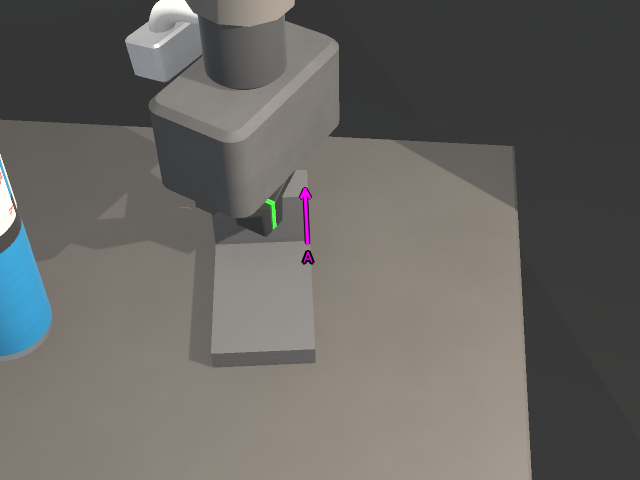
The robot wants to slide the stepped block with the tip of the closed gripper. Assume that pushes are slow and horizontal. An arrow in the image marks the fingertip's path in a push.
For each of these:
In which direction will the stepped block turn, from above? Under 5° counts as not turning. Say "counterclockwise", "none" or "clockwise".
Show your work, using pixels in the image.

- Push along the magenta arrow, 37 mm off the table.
Center of mass: (262, 255)
Path: (307, 243) to (305, 189)
Looking along the push, its line passes 28 mm right of the center of mass.
Pushing on the right turns it counterclockwise.
Answer: counterclockwise
